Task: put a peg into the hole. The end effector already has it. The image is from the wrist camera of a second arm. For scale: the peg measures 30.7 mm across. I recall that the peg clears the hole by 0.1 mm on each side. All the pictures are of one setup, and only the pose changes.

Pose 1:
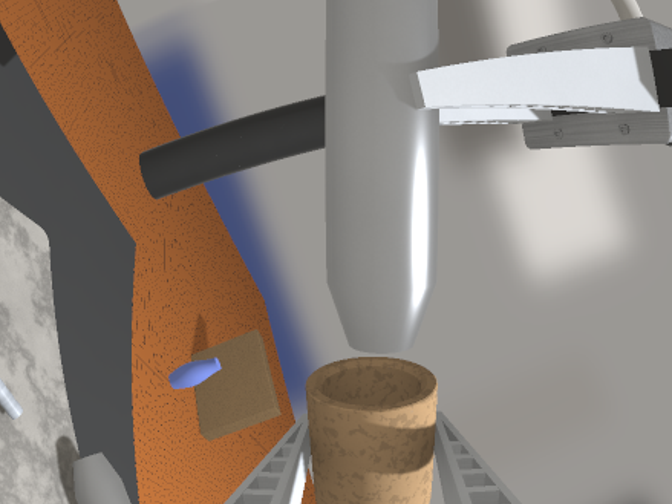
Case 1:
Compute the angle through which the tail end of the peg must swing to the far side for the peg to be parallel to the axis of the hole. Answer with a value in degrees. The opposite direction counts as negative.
-2.3
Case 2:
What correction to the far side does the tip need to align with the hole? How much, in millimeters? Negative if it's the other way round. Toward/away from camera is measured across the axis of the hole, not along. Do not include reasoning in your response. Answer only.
5
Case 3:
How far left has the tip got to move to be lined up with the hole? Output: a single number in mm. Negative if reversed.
3
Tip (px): (381, 343)
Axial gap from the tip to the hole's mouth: 14 mm

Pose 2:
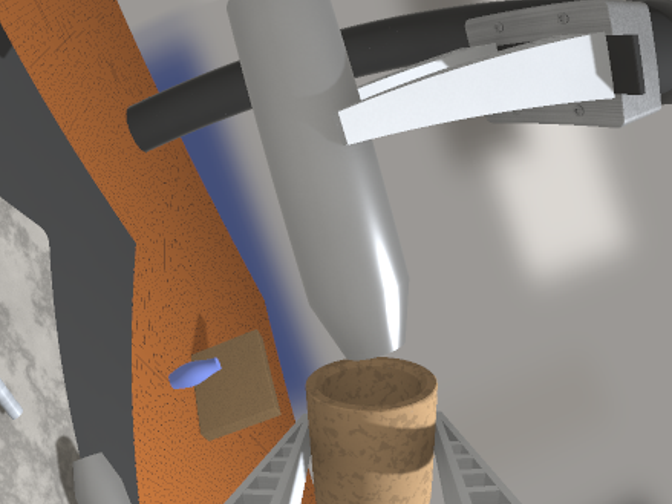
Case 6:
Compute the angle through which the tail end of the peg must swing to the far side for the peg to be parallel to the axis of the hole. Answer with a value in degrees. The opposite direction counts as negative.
-3.5
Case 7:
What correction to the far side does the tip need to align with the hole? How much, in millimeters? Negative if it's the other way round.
-2
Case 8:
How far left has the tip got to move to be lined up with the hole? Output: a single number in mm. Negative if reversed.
1
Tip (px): (375, 348)
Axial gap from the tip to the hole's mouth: 10 mm

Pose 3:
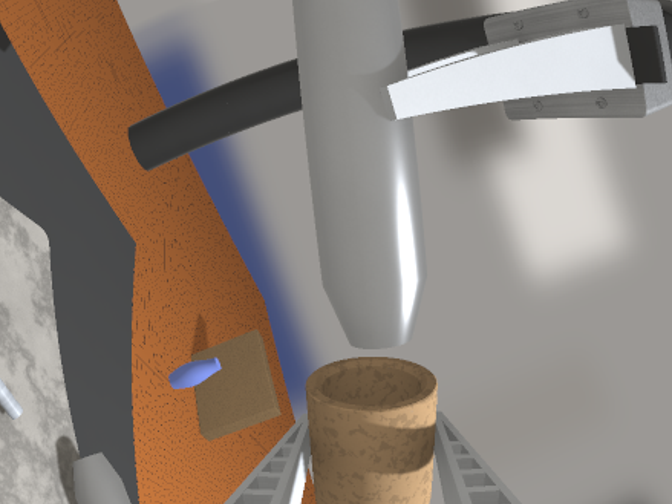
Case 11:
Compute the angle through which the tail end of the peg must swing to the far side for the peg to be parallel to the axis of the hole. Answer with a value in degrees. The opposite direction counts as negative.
-3.0
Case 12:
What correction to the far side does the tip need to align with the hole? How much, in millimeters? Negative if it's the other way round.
-1
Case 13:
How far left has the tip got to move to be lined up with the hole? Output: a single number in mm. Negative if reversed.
3
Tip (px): (380, 339)
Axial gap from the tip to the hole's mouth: 13 mm

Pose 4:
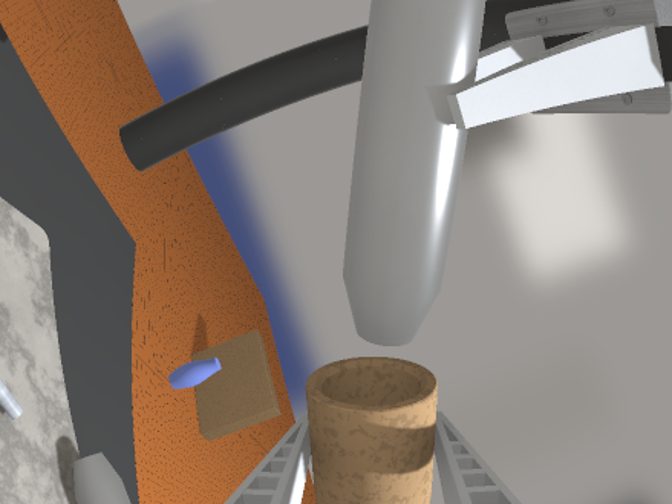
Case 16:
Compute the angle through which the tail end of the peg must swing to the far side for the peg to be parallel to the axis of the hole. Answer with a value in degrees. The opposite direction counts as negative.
9.2
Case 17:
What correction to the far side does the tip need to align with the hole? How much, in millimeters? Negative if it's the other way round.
-12
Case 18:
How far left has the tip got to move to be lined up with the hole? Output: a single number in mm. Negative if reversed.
4
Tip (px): (385, 331)
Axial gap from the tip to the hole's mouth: 12 mm

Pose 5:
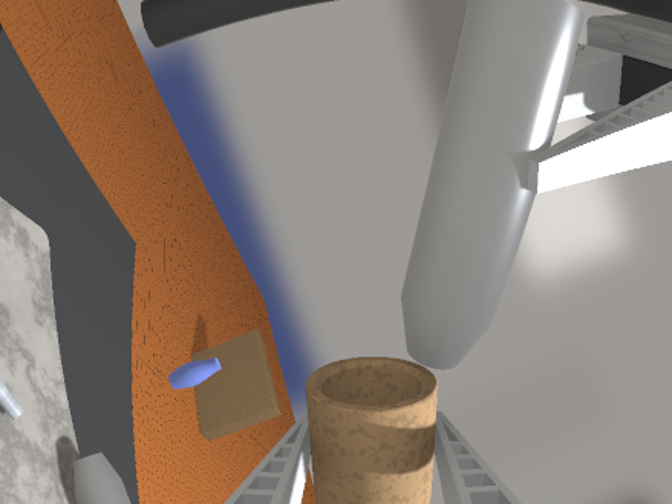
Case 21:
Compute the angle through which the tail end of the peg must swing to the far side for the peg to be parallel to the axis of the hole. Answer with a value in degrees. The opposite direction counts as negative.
13.5
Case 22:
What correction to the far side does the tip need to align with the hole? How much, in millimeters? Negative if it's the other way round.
-17
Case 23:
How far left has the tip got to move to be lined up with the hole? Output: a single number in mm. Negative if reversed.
20
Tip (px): (433, 352)
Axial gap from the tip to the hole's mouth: 3 mm

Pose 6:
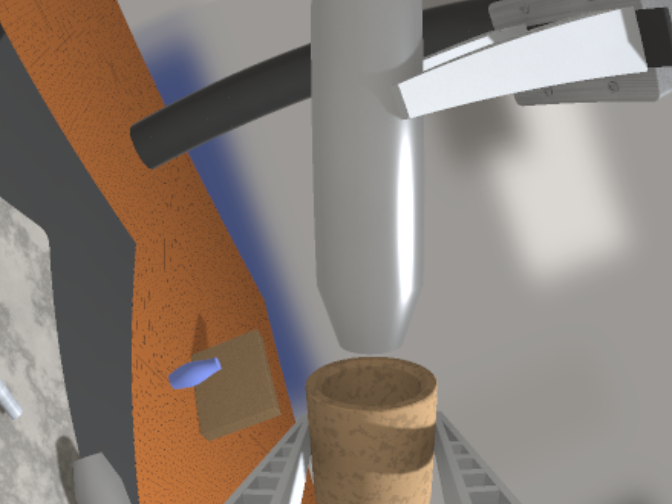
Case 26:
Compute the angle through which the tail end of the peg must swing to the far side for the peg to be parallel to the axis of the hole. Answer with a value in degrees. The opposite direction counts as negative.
0.0
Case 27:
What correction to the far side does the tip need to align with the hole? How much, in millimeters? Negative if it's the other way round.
0
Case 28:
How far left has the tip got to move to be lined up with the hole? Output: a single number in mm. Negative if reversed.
0
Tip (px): (370, 342)
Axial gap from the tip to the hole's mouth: 12 mm

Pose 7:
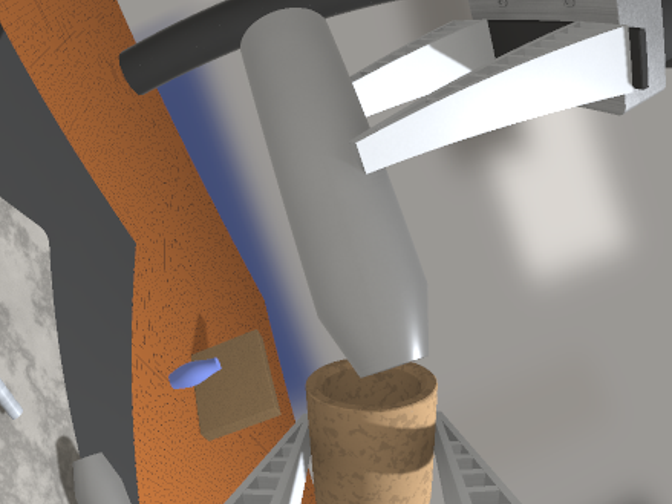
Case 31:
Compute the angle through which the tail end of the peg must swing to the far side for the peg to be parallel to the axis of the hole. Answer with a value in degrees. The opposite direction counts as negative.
-24.0
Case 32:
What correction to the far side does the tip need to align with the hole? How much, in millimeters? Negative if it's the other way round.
18
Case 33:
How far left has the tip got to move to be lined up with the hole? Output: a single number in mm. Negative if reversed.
7
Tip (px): (394, 366)
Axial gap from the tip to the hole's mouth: 12 mm

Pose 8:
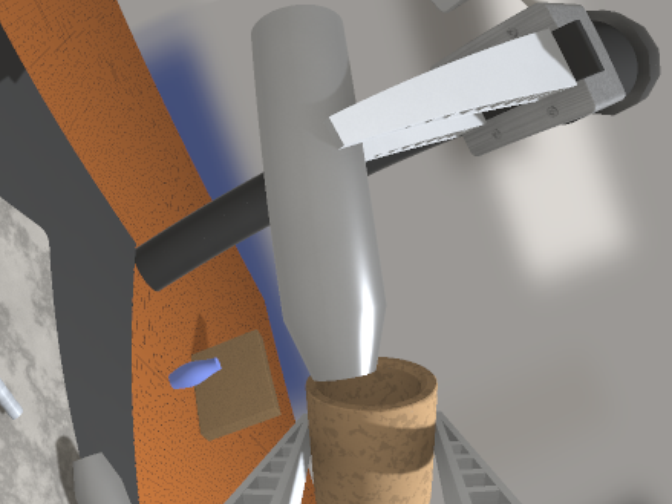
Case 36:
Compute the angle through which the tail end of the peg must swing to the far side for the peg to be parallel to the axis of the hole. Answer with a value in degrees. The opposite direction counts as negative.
-15.1
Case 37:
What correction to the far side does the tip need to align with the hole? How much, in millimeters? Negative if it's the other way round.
4
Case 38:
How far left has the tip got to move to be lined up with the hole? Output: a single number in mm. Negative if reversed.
-8
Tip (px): (344, 374)
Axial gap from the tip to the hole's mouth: 4 mm
